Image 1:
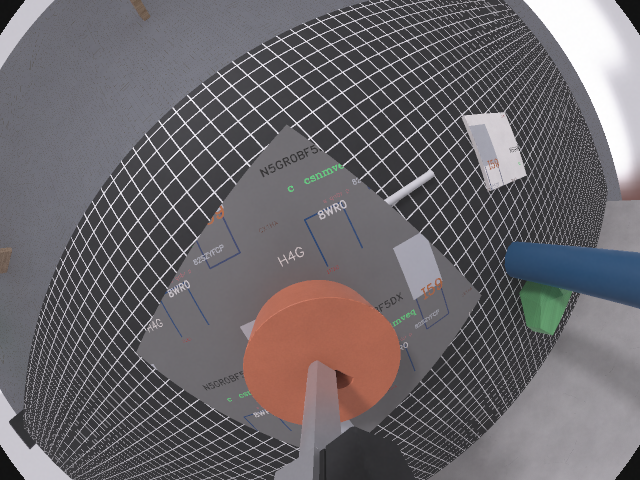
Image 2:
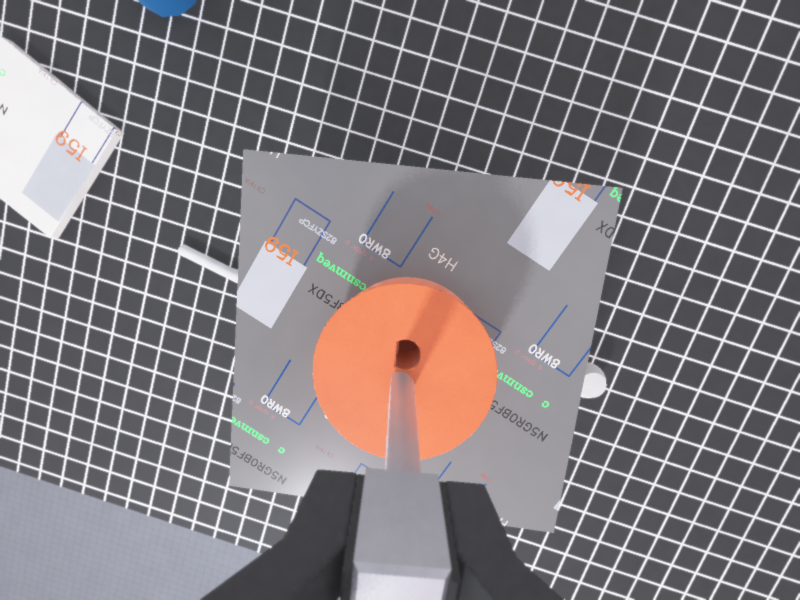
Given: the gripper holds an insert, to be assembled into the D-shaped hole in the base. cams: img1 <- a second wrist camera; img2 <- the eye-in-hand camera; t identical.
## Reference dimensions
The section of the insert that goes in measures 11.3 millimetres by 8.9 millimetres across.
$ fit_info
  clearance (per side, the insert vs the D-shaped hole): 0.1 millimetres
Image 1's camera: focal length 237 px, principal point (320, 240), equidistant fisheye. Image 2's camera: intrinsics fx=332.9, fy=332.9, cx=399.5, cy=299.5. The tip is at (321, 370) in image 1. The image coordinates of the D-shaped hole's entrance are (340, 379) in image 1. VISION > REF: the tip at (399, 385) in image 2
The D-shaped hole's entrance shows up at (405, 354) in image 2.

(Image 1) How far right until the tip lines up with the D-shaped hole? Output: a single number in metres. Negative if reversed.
0.0062
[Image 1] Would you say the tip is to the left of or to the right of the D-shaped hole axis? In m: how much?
left, 0.0062 m
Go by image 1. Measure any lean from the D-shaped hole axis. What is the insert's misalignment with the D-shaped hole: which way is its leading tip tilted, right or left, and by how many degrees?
Right, 8 degrees
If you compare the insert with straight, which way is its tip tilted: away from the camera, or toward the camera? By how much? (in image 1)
Away from the camera, 3 degrees
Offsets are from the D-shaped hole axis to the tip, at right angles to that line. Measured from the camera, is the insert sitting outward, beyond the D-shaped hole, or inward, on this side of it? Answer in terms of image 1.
Inward
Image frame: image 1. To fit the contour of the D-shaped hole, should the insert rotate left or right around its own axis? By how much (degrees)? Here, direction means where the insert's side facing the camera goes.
0°
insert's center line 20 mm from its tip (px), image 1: (321, 401)
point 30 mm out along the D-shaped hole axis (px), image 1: (358, 427)
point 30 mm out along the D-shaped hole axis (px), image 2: (400, 386)
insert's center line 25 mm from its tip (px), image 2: (398, 428)
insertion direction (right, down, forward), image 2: [0.06, -0.14, 0.99]
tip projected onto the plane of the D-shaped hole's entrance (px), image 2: (399, 383)
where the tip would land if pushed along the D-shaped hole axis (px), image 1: (321, 368)
